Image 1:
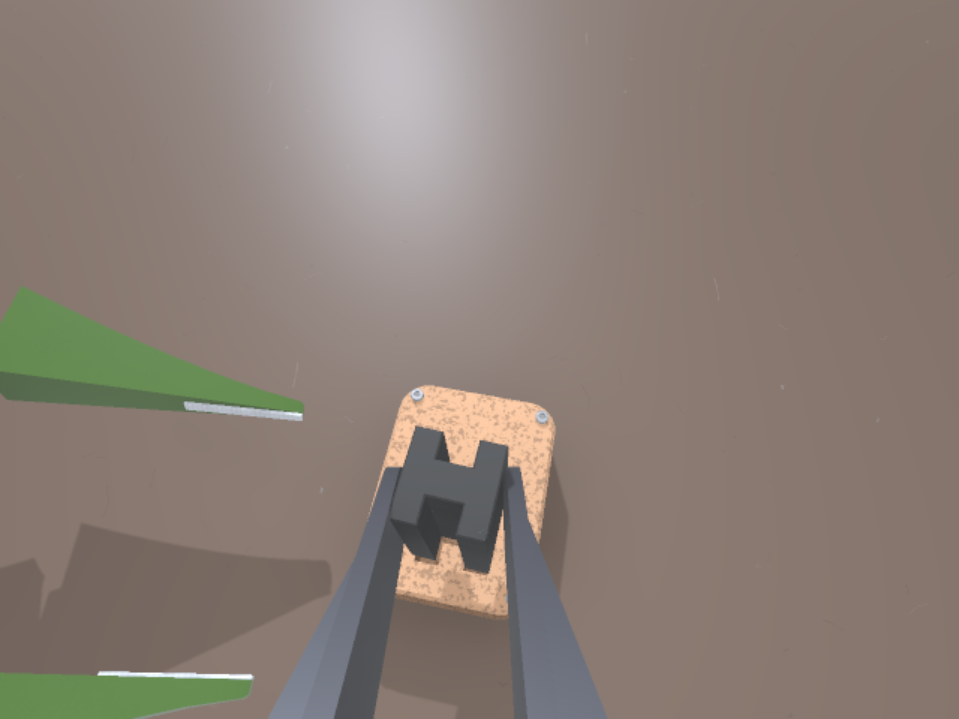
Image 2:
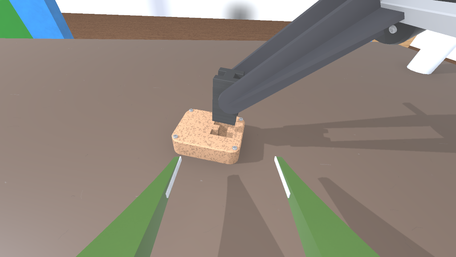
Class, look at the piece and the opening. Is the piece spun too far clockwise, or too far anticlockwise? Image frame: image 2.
clockwise
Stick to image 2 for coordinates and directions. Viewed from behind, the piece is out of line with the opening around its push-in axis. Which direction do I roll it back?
Counterclockwise
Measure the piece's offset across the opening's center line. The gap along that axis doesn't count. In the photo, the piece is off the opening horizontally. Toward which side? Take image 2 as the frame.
The right side
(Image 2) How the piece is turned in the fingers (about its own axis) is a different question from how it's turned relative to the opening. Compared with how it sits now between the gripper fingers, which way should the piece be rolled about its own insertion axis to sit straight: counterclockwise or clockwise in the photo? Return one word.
counterclockwise
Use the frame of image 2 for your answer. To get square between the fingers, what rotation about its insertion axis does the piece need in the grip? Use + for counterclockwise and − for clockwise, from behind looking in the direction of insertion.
14°
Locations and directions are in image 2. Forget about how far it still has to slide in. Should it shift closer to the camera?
Yes
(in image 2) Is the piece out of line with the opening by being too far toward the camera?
No
